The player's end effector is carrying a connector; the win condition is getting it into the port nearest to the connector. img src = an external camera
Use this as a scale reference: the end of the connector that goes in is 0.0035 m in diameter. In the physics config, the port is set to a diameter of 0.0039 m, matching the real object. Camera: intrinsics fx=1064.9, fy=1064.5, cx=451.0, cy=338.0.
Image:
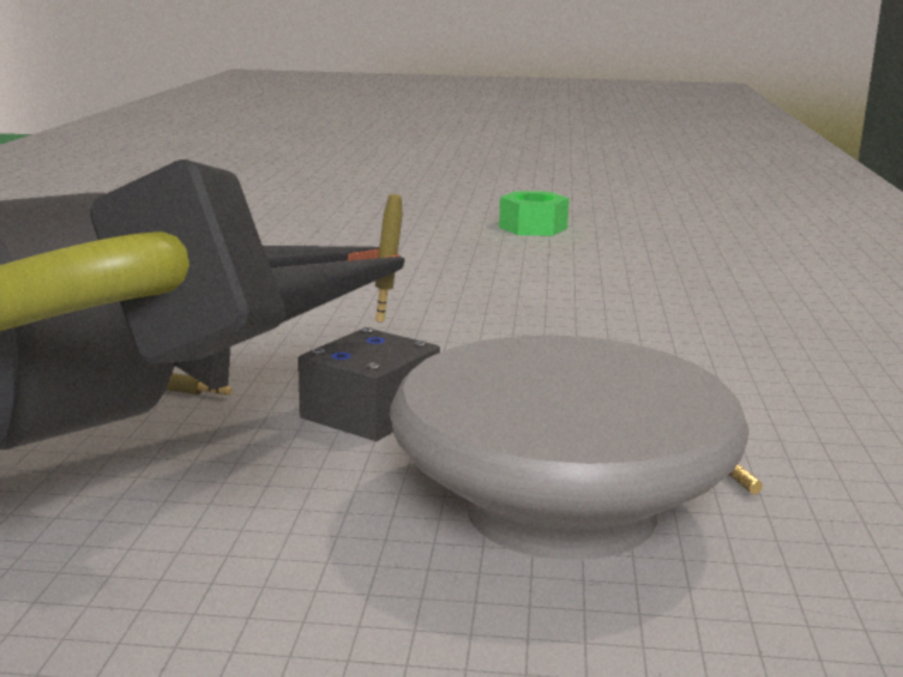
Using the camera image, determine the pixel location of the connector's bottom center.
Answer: (379, 321)
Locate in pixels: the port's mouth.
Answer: (375, 340)
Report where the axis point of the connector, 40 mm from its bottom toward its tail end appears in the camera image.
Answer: (392, 220)
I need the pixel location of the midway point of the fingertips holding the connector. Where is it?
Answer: (392, 257)
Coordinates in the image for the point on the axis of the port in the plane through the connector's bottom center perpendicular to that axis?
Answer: (375, 321)
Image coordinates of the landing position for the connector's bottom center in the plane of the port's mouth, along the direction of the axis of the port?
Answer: (380, 340)
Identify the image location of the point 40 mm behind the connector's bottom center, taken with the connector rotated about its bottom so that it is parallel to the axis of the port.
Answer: (379, 218)
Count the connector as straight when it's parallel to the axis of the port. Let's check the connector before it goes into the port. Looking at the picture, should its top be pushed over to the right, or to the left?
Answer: Left
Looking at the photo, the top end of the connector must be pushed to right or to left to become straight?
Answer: left
